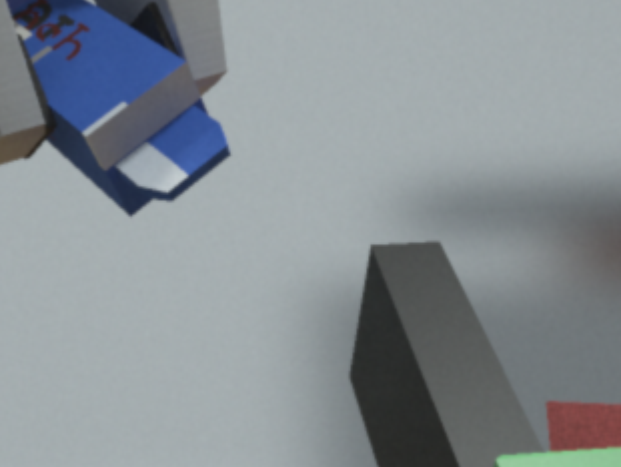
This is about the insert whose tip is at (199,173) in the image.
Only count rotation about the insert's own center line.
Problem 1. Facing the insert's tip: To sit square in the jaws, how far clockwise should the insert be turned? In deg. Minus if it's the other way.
+24

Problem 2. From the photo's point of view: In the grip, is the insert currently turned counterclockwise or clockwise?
counterclockwise

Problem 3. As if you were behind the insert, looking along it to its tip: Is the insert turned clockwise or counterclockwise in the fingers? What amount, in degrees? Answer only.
clockwise, 24°
